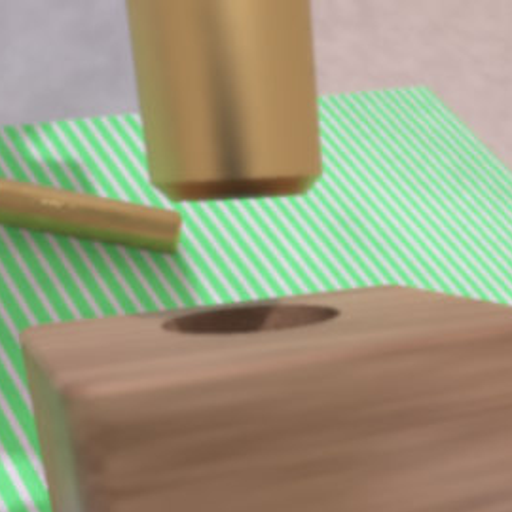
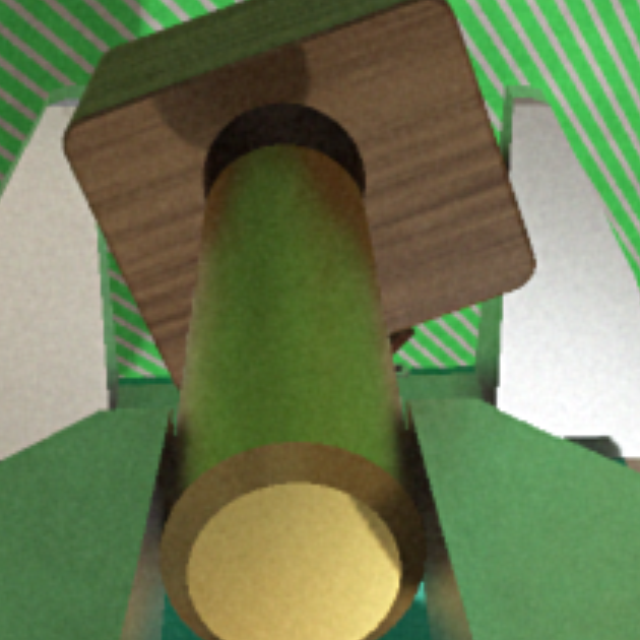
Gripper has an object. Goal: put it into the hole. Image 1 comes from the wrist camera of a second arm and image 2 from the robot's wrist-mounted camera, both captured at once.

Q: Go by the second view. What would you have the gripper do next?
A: It's lined up and straight, so push it straight in.
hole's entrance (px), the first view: (252, 318)
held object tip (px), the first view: (239, 198)
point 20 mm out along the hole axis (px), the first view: (232, 128)
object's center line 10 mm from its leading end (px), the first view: (229, 98)
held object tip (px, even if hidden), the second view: (285, 216)
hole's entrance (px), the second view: (284, 181)
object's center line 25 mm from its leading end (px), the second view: (287, 301)
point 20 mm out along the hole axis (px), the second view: (286, 238)
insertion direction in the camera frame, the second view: [-0.12, -0.41, 0.90]
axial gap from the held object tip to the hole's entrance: 13 mm
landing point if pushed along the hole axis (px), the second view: (284, 181)
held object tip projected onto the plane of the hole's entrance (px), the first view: (252, 318)
